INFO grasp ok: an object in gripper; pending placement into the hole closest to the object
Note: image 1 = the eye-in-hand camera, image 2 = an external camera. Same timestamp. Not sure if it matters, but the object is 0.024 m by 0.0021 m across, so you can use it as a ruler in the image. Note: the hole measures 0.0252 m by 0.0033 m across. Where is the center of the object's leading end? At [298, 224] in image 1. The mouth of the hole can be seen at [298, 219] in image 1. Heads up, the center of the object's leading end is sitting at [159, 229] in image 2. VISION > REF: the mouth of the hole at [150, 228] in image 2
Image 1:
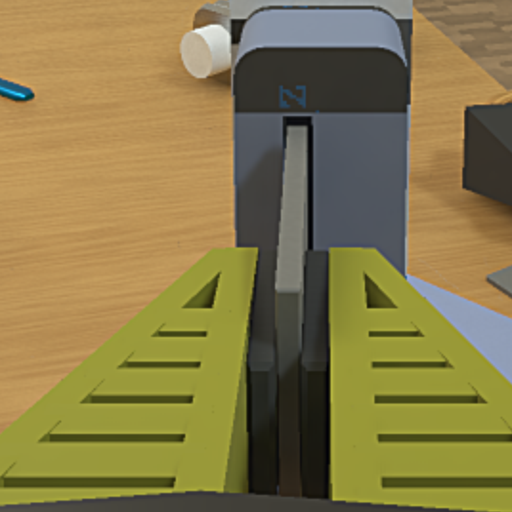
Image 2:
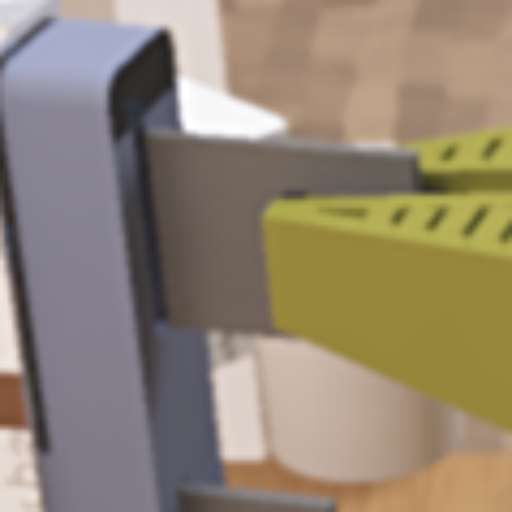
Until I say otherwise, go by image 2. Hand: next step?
It's lined up and straight, so guide it straight in.
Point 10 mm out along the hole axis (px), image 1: [296, 267]
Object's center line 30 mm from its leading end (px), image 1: [289, 402]
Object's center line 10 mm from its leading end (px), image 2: [241, 236]
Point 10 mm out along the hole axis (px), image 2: [232, 235]
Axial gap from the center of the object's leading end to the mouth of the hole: 1 mm
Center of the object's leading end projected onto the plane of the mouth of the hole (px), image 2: [150, 228]
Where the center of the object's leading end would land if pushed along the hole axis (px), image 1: [298, 219]
